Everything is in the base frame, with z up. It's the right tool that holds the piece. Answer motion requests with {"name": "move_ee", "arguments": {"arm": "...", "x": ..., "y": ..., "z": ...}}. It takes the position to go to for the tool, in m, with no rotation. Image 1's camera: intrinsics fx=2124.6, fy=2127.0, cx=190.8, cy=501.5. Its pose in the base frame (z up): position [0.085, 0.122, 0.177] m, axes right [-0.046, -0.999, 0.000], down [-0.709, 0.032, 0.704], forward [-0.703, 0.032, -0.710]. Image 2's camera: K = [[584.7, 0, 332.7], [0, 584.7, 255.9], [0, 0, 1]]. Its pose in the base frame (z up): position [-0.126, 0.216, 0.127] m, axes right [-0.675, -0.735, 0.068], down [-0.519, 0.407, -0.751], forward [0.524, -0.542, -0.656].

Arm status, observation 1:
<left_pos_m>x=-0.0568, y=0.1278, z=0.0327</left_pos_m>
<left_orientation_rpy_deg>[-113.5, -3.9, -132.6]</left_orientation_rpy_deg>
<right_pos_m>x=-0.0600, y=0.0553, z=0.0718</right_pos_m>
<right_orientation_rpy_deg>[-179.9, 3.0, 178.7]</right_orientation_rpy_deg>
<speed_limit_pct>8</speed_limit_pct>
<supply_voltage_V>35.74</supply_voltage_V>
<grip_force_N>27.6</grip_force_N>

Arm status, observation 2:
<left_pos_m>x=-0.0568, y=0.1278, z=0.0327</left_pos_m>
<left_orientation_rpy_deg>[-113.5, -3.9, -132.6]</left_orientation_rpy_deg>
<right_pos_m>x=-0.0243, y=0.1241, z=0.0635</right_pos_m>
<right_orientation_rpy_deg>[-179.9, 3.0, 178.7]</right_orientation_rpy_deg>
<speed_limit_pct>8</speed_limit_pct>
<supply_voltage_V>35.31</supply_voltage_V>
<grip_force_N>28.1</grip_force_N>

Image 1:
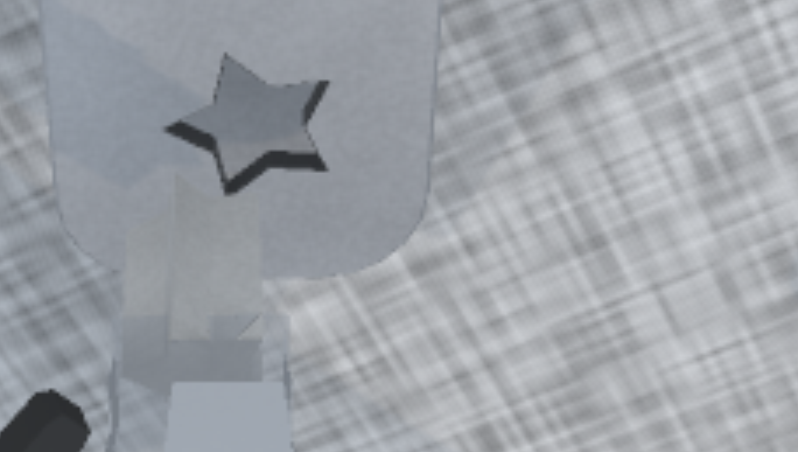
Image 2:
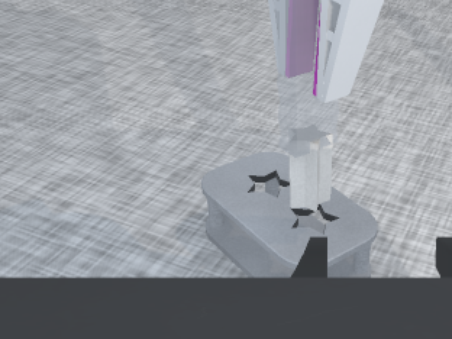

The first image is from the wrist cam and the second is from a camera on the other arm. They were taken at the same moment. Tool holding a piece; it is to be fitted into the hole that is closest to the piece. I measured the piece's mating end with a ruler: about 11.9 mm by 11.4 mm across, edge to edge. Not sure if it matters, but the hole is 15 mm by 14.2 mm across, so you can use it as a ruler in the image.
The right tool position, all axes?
x=-0.0243, y=0.1241, z=0.0635
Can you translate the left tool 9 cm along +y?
{"name": "move_ee", "arguments": {"arm": "left", "x": -0.0568, "y": 0.2178, "z": 0.0327}}
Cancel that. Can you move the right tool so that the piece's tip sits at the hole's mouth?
{"name": "move_ee", "arguments": {"arm": "right", "x": -0.0213, "y": 0.1190, "z": 0.0533}}
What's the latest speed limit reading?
8%
